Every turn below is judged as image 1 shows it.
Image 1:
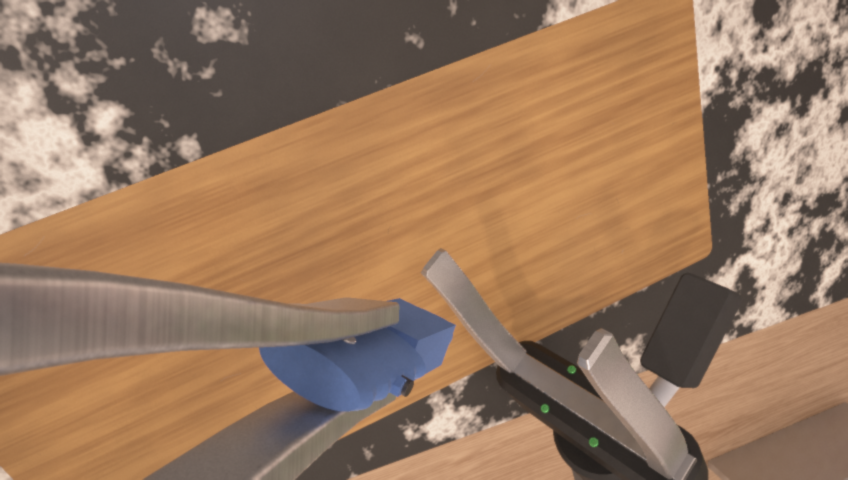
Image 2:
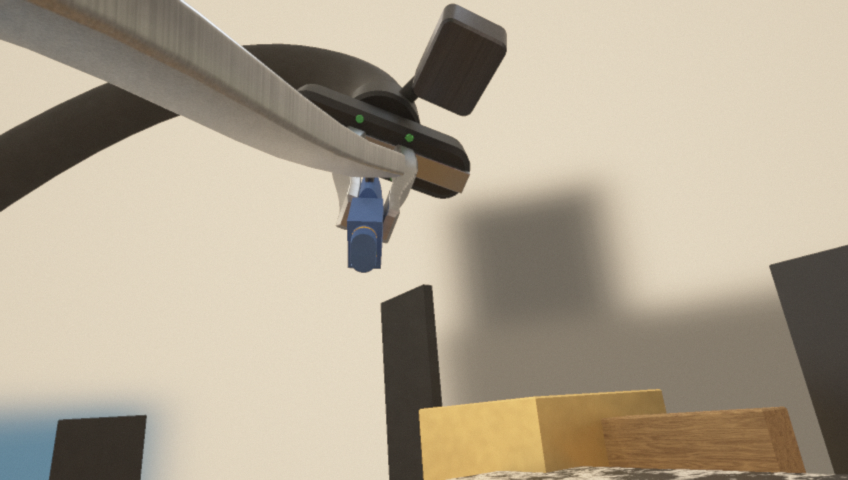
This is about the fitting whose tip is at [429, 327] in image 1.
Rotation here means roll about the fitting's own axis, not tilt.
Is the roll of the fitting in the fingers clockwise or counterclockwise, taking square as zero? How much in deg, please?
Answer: clockwise, 19°
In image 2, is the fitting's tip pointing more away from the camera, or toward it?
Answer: toward
